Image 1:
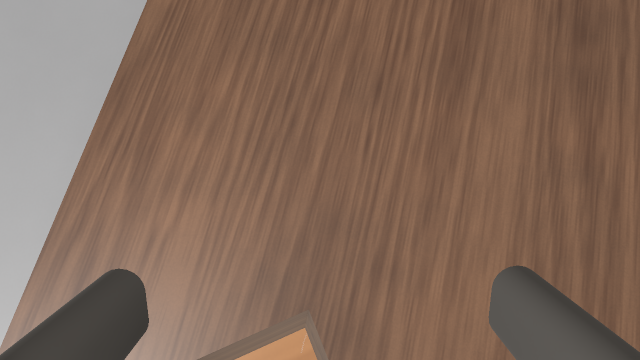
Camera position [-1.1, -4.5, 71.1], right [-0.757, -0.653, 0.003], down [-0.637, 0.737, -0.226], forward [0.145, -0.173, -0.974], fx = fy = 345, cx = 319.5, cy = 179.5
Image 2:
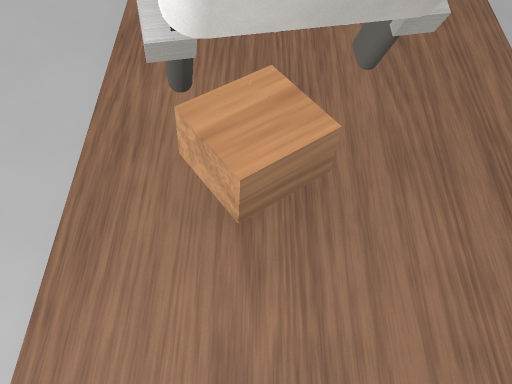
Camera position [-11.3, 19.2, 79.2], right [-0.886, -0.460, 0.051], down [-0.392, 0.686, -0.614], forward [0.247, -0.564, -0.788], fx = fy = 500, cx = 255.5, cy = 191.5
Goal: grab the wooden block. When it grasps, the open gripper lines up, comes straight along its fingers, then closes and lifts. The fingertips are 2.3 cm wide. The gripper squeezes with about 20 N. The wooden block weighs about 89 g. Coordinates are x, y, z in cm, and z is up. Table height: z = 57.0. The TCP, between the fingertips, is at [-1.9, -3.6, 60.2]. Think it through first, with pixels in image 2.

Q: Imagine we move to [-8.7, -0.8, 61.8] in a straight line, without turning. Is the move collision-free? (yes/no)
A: Path of the gripper's tip: [274, 63] to [373, 110]
Height above the table: 3.2 cm to 4.8 cm
After 1.5 cm, a finger hits the wooden block at [200, 96].
Answer: no
